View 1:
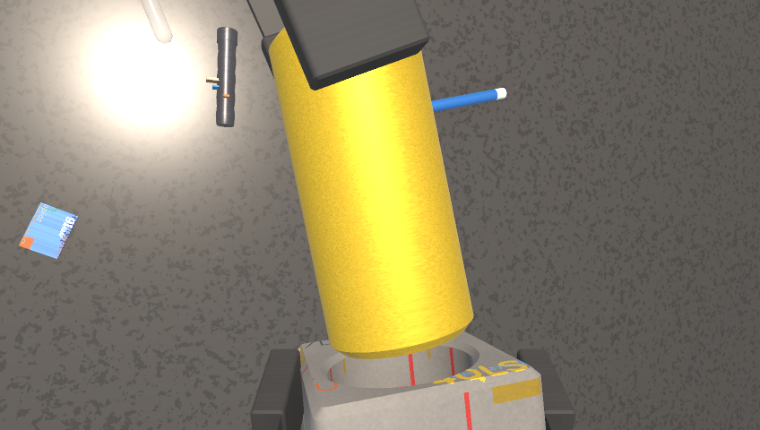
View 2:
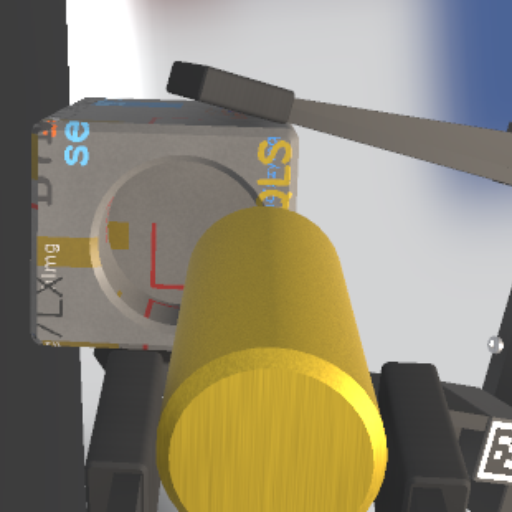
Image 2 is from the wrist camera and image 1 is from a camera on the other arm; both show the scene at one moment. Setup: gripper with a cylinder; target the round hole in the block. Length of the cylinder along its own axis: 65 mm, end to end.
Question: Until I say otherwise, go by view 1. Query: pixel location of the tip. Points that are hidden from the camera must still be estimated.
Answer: (403, 336)

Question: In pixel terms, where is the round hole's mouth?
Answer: (399, 358)

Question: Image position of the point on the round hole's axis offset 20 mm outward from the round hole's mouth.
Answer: (391, 279)

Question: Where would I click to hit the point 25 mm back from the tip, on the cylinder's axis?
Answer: (379, 221)

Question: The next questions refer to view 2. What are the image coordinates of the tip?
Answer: (264, 276)

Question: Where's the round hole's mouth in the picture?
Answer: (181, 246)

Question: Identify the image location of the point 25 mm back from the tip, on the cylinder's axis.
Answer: (265, 330)

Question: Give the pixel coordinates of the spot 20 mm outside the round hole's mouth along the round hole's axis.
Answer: (175, 272)

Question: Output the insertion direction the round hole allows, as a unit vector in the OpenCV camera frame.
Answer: [0.05, -0.13, 0.99]

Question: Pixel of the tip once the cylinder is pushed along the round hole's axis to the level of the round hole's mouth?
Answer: (262, 263)

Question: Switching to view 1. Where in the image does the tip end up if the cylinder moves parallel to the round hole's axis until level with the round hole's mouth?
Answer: (407, 382)

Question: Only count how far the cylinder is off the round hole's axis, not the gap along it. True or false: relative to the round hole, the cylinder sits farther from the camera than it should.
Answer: False

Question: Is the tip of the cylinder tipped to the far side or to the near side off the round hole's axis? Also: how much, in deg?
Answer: 1 deg to the far side

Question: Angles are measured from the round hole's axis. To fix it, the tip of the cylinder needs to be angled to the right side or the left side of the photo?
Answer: It needs to be angled to the left side.

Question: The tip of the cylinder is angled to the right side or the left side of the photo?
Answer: It is angled to the right side.

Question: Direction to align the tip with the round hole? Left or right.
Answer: left

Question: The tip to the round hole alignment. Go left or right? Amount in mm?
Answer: 1.4 mm left

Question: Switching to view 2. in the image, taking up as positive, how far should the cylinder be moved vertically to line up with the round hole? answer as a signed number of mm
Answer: +3.4 mm
